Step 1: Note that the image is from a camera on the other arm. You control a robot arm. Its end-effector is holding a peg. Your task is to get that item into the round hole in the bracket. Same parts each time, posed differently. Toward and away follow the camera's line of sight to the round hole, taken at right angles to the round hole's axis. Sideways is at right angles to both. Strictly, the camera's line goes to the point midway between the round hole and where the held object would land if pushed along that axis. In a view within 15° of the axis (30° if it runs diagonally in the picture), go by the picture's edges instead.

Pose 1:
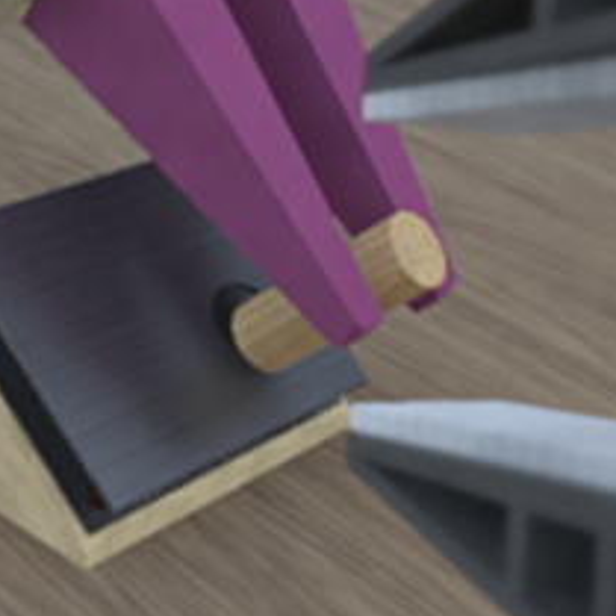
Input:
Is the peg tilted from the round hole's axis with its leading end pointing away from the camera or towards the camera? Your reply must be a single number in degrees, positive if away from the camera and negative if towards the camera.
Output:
-8
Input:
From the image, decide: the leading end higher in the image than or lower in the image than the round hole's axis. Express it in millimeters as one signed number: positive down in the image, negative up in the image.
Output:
4.7
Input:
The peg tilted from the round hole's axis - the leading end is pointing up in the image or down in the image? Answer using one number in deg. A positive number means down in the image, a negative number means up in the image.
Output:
-11
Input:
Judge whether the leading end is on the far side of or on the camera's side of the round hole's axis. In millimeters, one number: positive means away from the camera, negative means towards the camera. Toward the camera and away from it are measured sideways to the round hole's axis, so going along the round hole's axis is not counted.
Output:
-3.8
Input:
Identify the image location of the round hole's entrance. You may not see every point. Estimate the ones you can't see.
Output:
(246, 318)
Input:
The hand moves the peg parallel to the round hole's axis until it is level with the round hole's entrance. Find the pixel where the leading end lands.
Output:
(253, 345)

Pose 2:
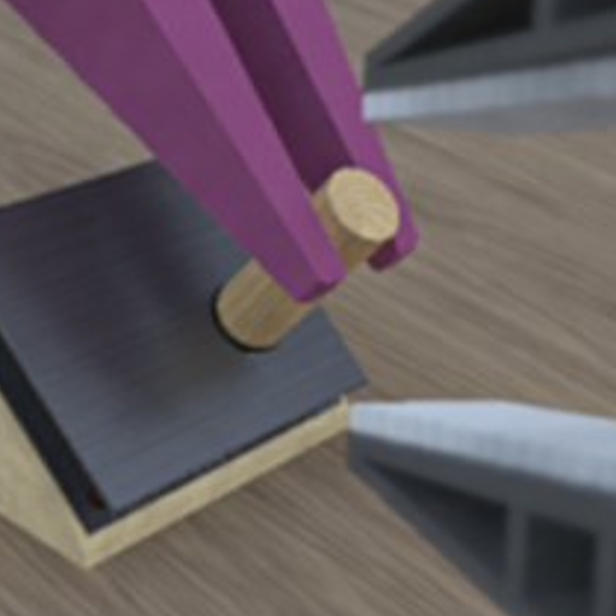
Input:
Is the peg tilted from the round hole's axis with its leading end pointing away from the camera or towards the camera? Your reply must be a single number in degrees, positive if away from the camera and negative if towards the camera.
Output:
0
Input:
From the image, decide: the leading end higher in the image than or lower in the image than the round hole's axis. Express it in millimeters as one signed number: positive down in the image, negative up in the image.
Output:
0.0
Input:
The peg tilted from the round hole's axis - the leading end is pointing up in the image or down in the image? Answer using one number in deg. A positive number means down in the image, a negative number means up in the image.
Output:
0
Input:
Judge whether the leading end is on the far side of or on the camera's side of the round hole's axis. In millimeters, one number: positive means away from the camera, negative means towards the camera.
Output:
0.0
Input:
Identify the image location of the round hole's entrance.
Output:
(246, 318)
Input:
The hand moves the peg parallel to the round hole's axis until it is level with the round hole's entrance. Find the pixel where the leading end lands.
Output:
(246, 318)

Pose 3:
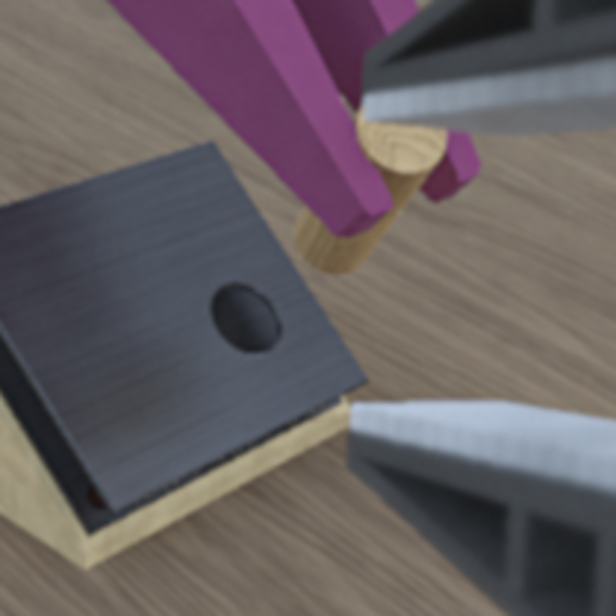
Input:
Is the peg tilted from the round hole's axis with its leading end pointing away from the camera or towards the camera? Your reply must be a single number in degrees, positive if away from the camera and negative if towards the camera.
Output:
18
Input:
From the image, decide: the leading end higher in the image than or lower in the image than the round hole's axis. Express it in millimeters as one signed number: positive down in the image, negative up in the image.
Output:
0.4
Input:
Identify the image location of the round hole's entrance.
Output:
(246, 318)
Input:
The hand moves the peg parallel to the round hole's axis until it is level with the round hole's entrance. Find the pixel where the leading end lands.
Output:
(248, 320)

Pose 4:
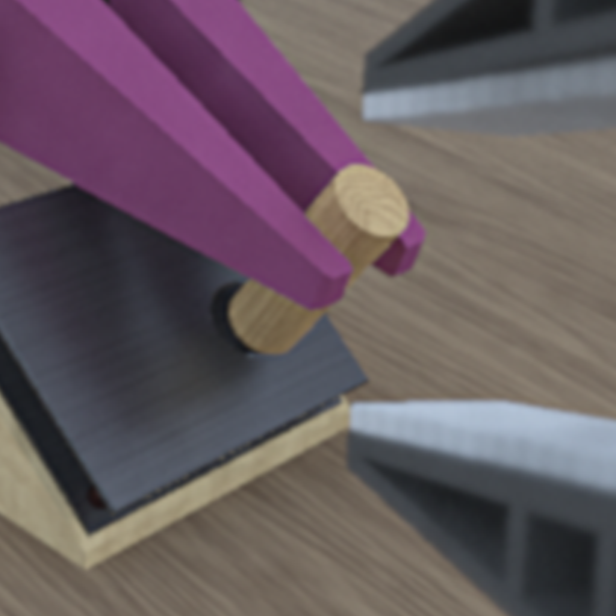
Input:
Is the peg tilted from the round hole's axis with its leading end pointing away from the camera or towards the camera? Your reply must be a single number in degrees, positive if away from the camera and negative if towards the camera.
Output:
0
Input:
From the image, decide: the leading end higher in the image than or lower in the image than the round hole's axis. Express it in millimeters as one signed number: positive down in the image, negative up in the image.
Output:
2.8
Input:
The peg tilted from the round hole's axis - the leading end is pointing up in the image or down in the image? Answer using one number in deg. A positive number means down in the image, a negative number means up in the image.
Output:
3
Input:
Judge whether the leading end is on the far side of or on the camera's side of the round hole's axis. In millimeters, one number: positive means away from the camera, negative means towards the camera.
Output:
-4.0
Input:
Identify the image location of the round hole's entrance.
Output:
(246, 318)
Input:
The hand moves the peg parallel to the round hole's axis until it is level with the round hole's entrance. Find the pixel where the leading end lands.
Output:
(246, 338)

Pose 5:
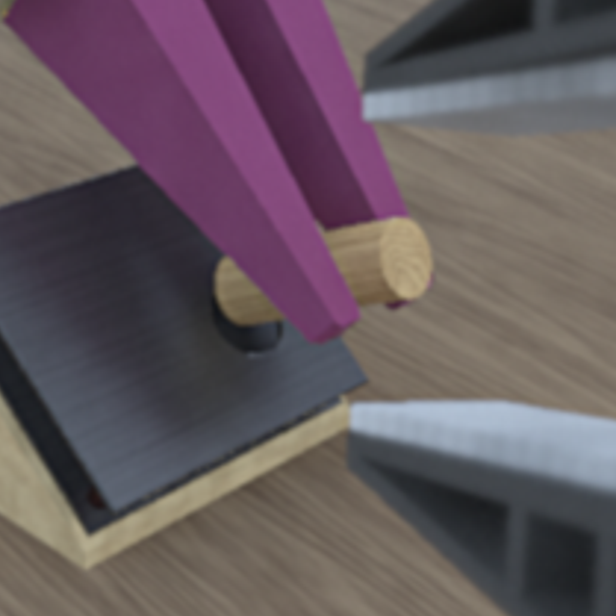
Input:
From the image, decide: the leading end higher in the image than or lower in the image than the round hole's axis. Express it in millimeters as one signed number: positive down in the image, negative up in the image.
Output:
-4.8
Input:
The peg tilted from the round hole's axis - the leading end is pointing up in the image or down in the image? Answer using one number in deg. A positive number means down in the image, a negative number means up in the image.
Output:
-24
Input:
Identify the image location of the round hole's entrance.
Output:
(246, 318)
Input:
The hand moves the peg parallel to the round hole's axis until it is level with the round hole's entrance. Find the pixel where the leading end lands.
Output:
(233, 297)
